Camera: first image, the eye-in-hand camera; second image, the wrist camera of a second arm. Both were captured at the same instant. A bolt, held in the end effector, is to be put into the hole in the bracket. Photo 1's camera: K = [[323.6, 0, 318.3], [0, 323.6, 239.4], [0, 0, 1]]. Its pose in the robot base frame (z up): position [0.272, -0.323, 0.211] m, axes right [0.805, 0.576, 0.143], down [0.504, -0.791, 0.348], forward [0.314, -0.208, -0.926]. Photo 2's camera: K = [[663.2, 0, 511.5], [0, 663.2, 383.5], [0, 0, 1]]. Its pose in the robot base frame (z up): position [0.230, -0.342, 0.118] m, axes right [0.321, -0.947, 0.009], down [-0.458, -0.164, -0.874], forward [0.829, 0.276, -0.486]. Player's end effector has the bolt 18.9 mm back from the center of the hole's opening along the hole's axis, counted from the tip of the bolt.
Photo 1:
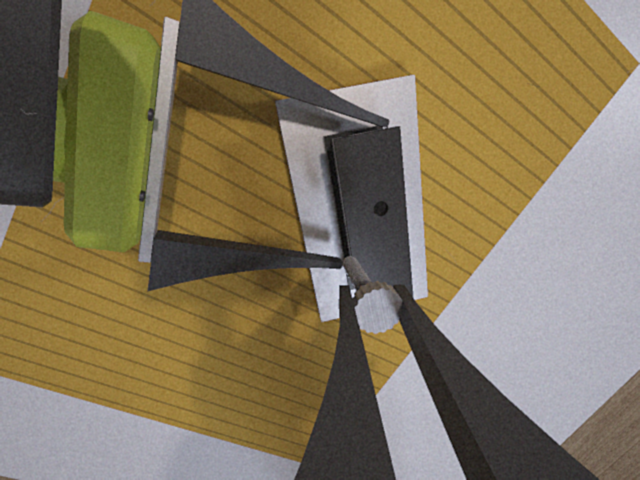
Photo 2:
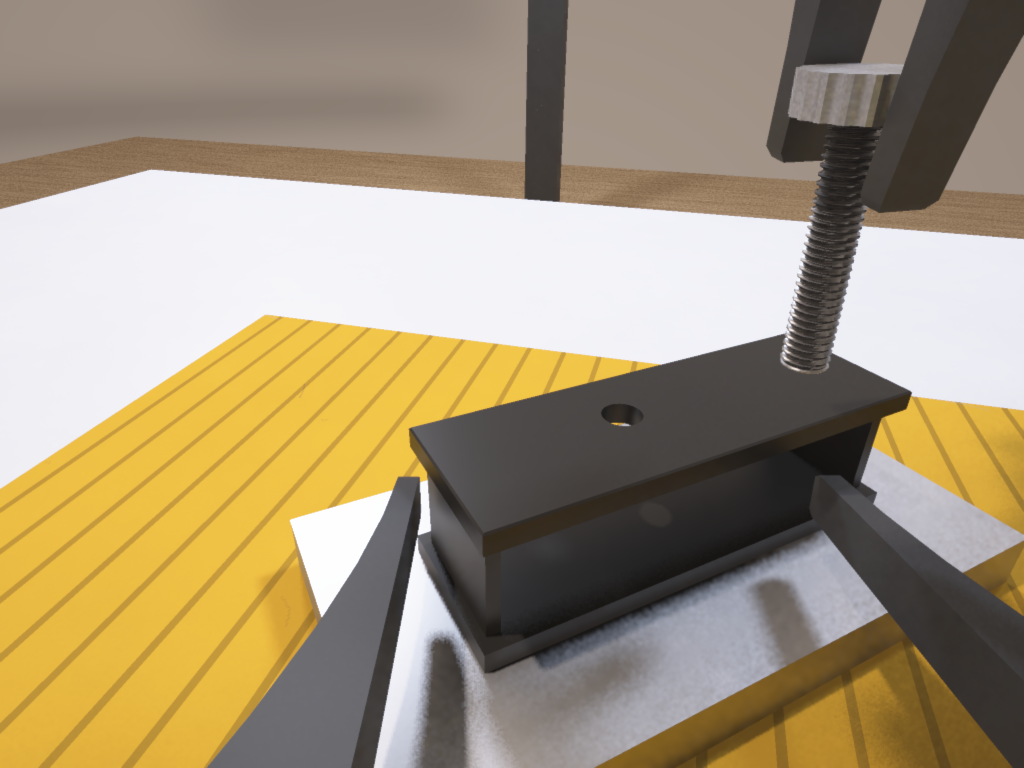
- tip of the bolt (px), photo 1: [349, 263]
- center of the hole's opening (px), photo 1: [380, 208]
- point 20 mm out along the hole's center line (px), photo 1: [394, 219]
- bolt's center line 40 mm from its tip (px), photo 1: [373, 303]
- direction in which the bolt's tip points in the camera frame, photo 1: [-0.14, -0.32, 0.94]
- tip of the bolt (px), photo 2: [803, 364]
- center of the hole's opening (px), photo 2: [622, 414]
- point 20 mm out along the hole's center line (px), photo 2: [631, 324]
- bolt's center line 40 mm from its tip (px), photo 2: [859, 117]
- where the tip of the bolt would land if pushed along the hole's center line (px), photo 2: [781, 453]
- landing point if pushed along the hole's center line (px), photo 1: [342, 249]
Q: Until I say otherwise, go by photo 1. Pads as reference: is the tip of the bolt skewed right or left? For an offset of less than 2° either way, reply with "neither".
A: left
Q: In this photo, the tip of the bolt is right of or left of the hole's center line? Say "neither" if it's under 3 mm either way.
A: left
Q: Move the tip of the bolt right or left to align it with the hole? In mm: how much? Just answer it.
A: right, 21 mm
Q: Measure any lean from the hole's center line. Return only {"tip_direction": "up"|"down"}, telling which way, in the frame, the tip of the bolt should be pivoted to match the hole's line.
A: {"tip_direction": "up"}
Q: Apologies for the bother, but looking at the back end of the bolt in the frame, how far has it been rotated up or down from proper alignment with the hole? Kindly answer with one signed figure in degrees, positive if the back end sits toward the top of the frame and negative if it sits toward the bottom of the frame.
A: +2°
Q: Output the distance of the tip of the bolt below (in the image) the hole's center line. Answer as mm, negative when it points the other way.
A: 23
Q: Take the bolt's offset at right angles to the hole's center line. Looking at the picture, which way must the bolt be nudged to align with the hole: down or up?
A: Up
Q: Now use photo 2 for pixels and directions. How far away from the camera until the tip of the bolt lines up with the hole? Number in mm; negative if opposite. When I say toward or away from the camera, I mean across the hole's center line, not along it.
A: 4
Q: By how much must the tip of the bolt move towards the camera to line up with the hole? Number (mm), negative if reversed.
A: -4
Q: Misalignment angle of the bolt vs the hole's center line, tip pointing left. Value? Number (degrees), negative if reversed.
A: -1
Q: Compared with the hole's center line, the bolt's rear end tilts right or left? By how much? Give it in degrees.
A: left, 1°
